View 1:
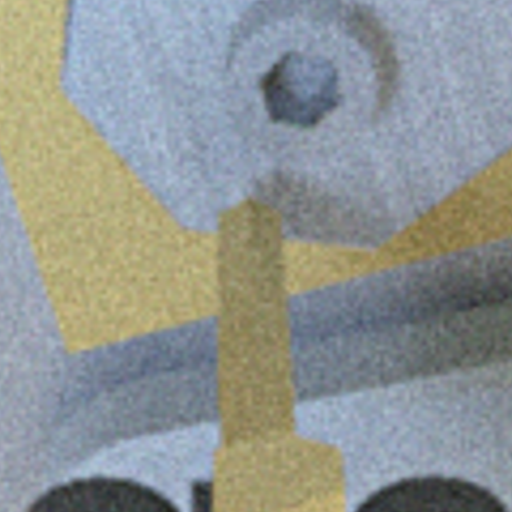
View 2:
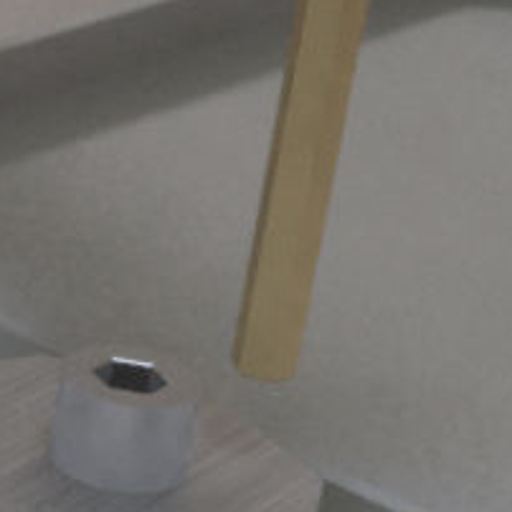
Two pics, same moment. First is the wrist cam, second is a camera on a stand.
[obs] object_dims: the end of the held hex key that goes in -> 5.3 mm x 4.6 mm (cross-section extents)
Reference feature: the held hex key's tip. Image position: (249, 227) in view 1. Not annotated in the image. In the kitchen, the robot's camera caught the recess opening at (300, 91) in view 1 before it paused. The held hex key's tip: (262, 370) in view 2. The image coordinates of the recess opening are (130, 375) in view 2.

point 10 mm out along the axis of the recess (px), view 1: (304, 143)
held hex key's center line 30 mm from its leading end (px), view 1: (257, 445)
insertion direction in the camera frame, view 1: [0.00, -0.25, 0.97]
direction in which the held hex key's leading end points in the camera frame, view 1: [-0.02, -0.27, 0.96]
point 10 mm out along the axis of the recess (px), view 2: (150, 260)
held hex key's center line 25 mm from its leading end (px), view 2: (318, 76)
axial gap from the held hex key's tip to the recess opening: 0.2 mm
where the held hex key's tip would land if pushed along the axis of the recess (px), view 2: (261, 373)
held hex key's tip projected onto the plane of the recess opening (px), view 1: (249, 226)
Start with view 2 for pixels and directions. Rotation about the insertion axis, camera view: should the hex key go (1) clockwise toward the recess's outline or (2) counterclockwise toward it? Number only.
2
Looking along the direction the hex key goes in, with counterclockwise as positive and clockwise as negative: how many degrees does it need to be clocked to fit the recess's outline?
16°
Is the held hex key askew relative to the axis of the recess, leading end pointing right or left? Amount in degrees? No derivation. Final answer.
0°
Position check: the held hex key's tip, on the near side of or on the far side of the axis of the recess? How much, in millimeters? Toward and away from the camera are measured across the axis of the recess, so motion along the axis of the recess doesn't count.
far side, 5.0 mm
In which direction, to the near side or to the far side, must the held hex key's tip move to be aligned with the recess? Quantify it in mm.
near side, 5.0 mm
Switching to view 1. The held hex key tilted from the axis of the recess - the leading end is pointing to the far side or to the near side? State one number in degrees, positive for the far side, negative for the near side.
-1
